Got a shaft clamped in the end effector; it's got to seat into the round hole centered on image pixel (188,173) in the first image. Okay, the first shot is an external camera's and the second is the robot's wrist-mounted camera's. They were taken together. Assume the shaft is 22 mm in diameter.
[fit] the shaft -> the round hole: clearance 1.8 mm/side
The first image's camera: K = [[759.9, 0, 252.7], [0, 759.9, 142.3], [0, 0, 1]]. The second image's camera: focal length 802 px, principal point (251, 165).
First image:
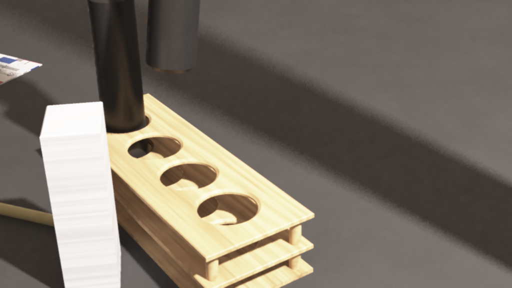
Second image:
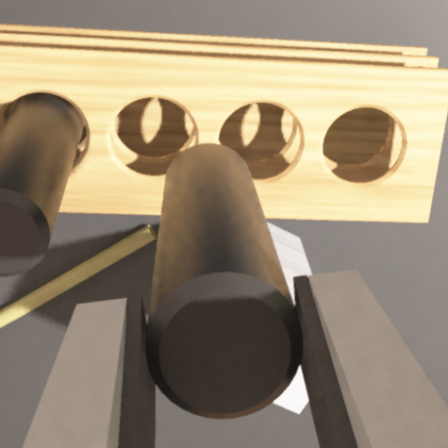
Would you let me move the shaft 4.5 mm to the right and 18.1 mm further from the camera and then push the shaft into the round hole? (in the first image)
Not yet. That move goes the wrong way. Swing the shaft's rear end 7° to the left and 6° nearer to the camera, pivoting on its leading end. Move the shaft 4.5 mm to the right and 18.1 mm nearer to the camera. Then push it straight in.
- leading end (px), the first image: (170, 67)
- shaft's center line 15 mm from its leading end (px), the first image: (172, 34)
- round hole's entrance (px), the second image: (259, 143)
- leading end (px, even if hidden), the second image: (208, 184)
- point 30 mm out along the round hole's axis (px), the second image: (271, 180)
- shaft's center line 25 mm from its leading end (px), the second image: (211, 211)
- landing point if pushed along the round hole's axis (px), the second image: (201, 126)
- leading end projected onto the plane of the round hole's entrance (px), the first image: (177, 154)
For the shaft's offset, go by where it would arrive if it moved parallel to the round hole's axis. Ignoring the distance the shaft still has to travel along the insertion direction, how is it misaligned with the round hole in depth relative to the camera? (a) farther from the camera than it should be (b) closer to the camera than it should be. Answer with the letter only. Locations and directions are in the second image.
b
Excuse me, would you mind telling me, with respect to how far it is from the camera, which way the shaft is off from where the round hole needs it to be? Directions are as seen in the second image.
Too near the camera
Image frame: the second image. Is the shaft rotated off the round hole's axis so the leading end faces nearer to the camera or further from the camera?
further
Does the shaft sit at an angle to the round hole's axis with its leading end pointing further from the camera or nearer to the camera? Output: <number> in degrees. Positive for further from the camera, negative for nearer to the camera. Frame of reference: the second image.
9
